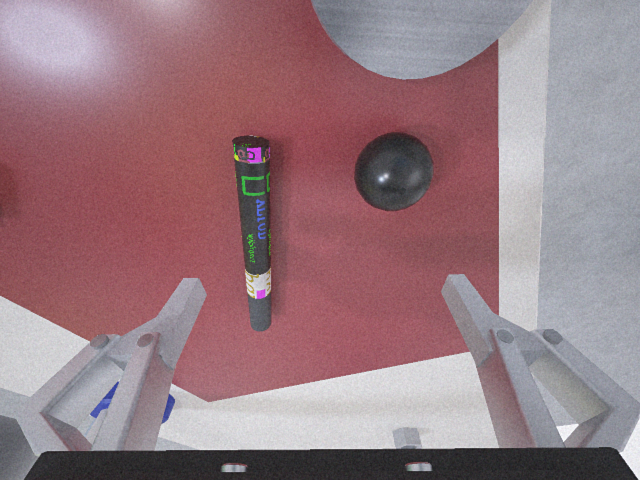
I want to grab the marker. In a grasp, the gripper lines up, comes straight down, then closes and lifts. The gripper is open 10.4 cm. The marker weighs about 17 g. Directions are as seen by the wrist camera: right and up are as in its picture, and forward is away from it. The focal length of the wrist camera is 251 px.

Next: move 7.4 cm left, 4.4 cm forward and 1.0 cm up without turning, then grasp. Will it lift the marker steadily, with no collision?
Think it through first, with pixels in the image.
Open fingertips: (115, 257) and (285, 254)
Their height above the table: 0.9 cm
Way in: clear.
The fingers overlap it by 0.7 cm from their tips.
Width at the pads: 1.6 cm
Once gripped, the pads press on it about 10° from head-on.
Weight: about 17 g
Center of mass: (257, 257), 0.3 cm horizontally from the middle of where it's gripped
The pads can hold that.
Answer: Yes.
